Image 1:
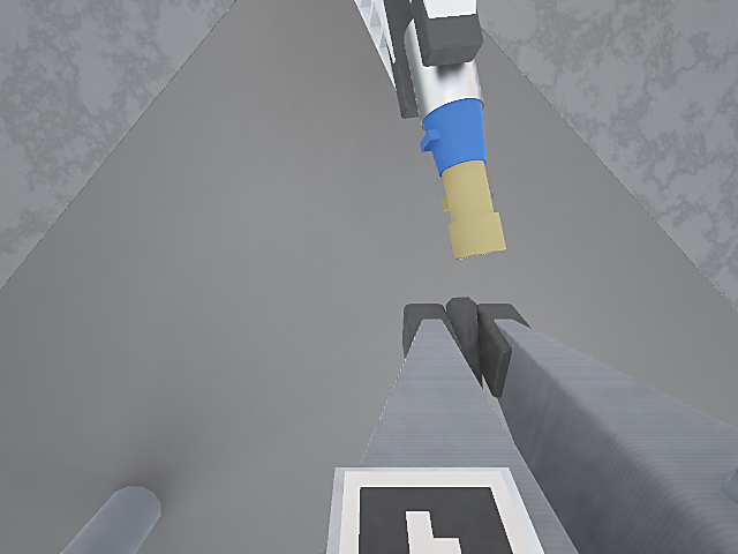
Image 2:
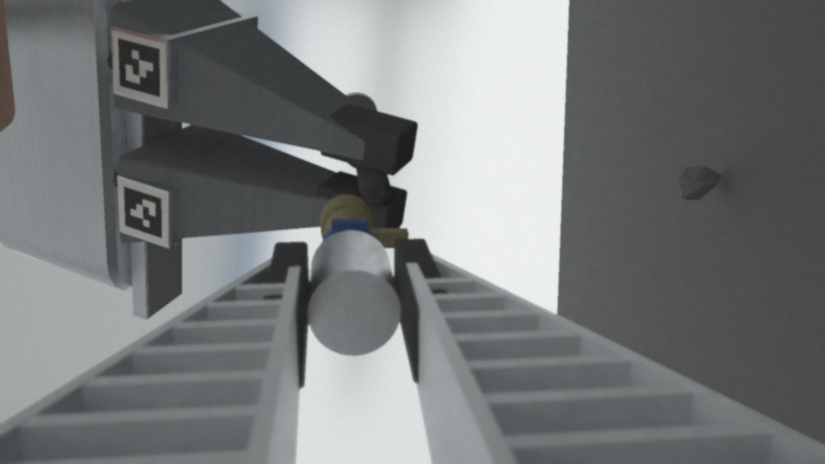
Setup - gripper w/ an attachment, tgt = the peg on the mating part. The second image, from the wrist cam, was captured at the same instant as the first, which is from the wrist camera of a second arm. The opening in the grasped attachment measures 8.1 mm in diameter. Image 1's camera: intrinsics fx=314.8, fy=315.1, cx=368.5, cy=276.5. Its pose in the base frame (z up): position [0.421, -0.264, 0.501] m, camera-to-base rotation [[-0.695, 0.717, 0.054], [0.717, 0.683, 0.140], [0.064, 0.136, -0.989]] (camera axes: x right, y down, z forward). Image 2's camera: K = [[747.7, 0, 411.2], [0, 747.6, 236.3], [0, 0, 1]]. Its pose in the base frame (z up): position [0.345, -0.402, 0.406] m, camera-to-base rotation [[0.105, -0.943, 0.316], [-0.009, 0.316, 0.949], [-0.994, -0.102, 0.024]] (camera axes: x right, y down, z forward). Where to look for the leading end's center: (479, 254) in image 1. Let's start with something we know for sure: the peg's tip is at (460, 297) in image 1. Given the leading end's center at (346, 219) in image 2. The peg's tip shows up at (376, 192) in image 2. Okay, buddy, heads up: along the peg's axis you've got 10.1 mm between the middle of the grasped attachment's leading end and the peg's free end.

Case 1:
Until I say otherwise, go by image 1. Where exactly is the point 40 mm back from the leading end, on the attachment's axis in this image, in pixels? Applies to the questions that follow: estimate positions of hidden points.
(447, 94)
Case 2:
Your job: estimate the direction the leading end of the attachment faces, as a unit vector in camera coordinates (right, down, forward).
[0.19, 0.98, -0.01]
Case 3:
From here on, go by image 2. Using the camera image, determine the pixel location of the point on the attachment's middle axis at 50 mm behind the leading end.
(353, 299)
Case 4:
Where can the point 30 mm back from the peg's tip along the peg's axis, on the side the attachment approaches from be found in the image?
(390, 244)
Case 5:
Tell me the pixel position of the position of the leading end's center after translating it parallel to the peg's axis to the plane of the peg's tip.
(343, 202)
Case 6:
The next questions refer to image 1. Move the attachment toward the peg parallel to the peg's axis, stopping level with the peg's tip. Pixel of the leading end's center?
(483, 296)
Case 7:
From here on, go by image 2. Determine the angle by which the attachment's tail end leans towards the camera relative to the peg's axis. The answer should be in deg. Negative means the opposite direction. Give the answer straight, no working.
+8
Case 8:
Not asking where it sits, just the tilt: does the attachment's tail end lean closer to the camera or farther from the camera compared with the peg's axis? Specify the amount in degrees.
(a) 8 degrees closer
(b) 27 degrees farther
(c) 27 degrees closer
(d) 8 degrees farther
a
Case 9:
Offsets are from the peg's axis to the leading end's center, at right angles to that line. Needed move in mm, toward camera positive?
1 mm
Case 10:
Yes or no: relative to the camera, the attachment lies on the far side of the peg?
Yes
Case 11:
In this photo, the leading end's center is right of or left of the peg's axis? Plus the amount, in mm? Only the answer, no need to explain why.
Left, 8 mm
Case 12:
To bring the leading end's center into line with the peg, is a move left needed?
No
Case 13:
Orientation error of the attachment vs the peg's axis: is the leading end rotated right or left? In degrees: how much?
0 degrees
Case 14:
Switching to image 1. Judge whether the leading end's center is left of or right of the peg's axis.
Right
